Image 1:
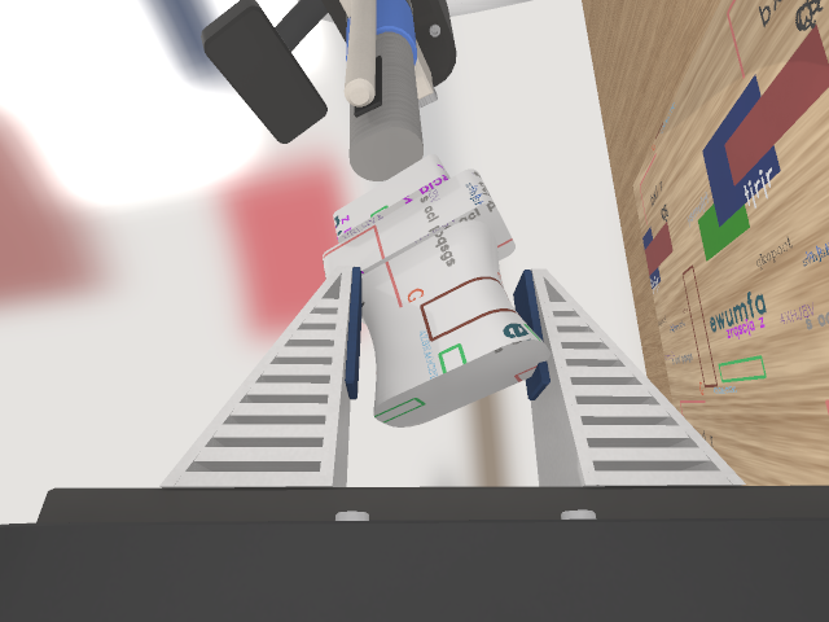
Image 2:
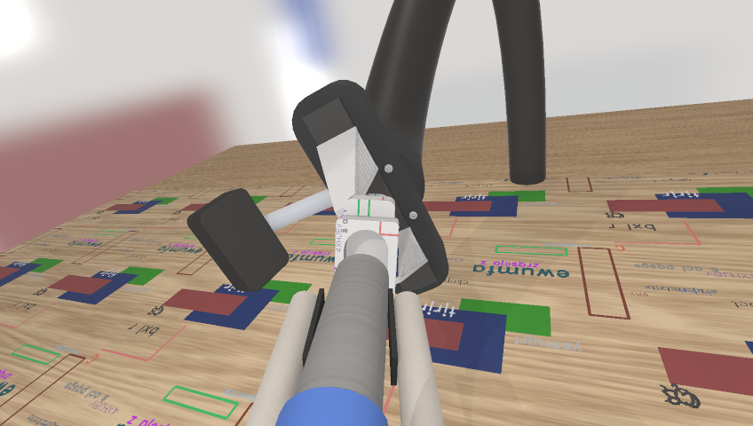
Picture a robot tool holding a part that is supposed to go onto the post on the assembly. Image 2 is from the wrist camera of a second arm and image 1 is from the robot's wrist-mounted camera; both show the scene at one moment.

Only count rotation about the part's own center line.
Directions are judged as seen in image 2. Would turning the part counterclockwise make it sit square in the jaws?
yes
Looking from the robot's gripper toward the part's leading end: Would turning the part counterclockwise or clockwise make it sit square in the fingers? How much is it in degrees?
30° clockwise
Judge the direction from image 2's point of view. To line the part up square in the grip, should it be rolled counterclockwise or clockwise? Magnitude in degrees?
30° counterclockwise
